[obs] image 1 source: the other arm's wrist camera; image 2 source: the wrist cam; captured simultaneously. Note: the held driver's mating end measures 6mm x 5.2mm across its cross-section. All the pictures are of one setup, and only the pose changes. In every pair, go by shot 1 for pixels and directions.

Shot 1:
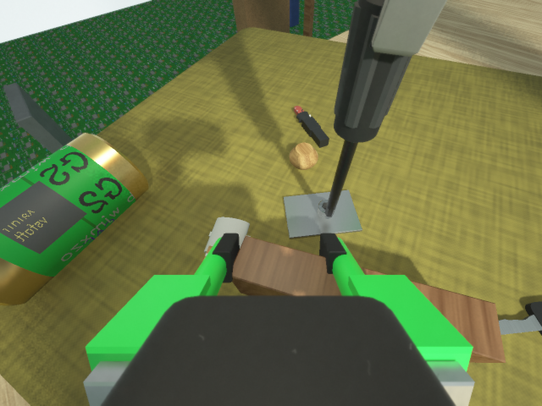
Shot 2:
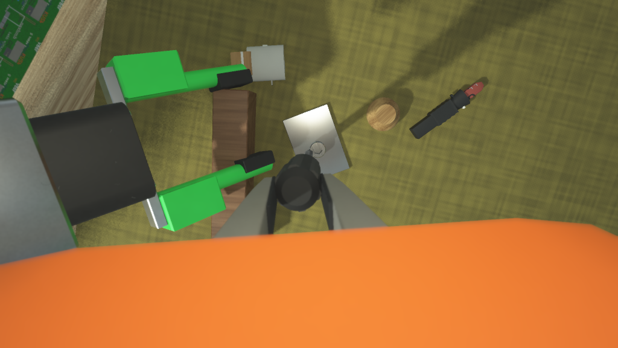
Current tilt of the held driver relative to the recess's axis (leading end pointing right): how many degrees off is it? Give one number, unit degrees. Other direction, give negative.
-1
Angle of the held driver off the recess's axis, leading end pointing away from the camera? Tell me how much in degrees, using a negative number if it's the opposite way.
+2
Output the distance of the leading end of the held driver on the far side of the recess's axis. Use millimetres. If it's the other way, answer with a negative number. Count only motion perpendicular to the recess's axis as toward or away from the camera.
-5.9

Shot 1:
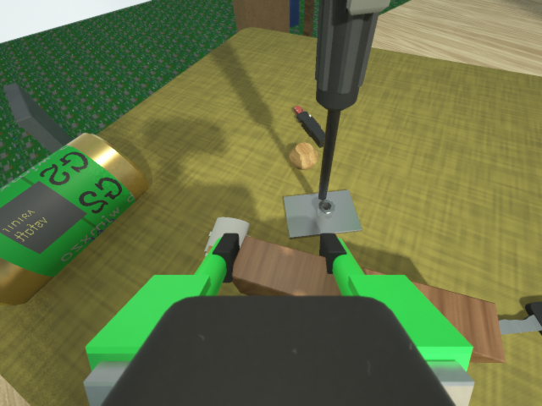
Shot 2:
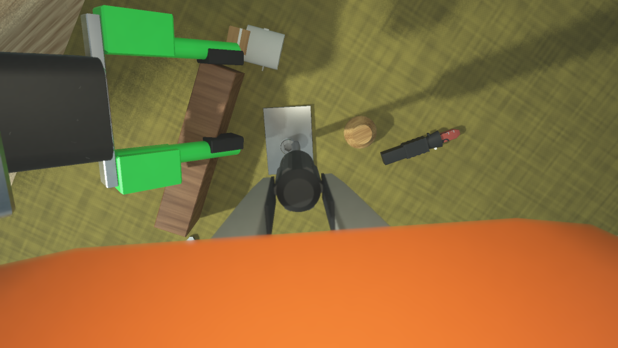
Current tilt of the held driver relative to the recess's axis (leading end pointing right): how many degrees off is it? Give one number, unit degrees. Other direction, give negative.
+2
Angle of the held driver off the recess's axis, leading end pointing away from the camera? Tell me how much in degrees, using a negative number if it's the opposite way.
-1
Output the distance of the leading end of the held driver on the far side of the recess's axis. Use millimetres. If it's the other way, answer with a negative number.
+4.2

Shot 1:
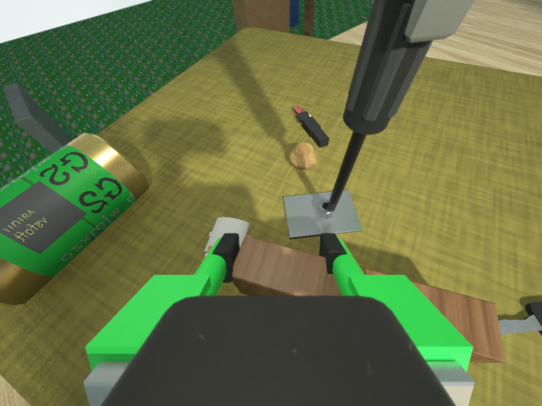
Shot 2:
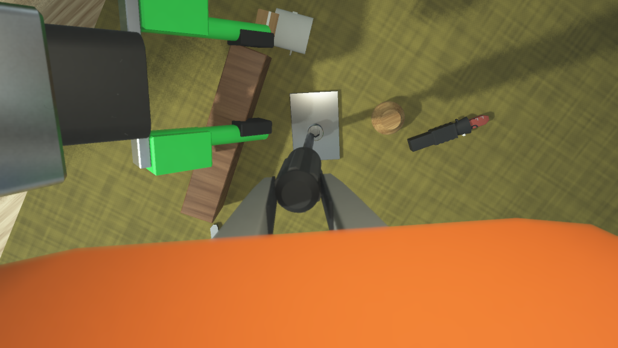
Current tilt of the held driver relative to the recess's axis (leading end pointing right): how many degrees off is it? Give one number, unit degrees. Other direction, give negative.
-3
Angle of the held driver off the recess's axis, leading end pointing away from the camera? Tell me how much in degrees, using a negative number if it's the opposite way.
+3
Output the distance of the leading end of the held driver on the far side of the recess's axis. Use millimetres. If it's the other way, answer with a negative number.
-2.6

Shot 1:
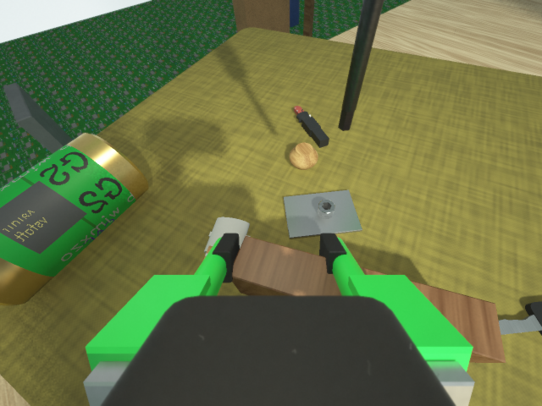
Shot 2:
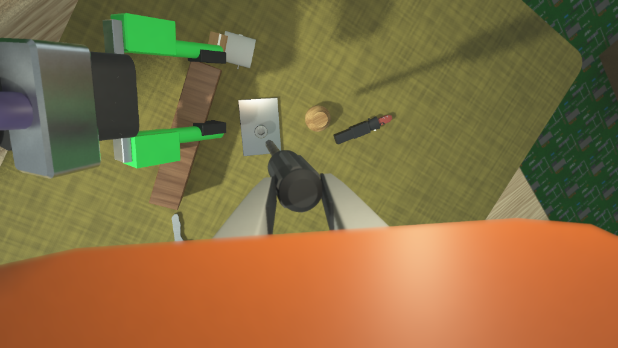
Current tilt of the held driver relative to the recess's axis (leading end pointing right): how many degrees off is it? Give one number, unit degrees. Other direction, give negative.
0
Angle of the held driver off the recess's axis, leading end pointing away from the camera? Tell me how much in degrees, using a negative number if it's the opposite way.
0

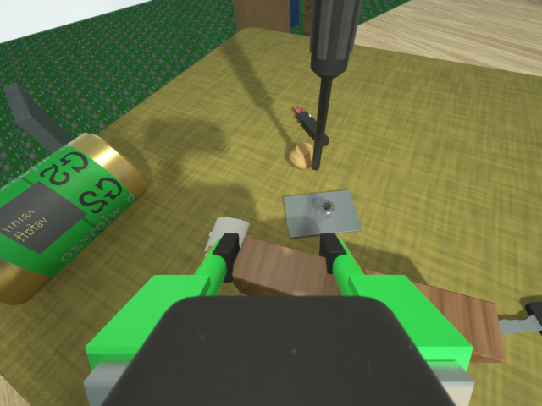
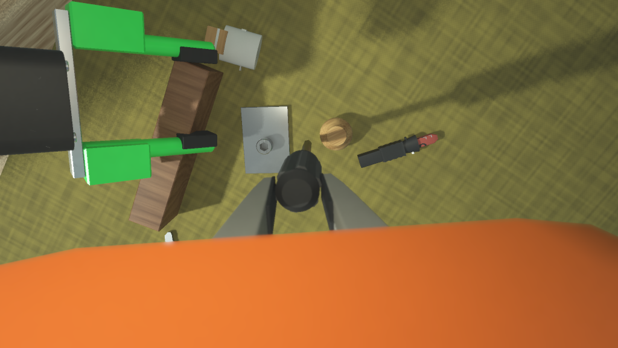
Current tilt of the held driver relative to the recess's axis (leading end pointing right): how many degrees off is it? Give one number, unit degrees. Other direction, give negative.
0
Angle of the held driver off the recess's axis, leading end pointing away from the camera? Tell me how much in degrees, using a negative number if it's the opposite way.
0
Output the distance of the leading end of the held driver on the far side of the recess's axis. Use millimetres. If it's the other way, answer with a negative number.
+29.5
